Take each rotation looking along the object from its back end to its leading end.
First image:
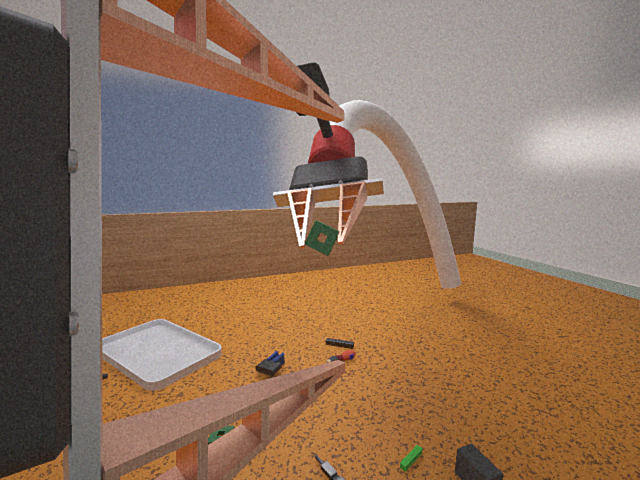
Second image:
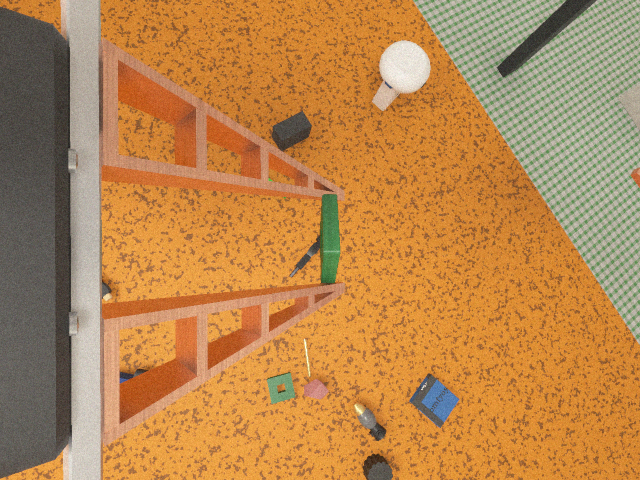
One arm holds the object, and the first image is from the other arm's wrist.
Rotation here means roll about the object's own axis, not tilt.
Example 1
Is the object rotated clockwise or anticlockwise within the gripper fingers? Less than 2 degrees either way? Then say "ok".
anticlockwise
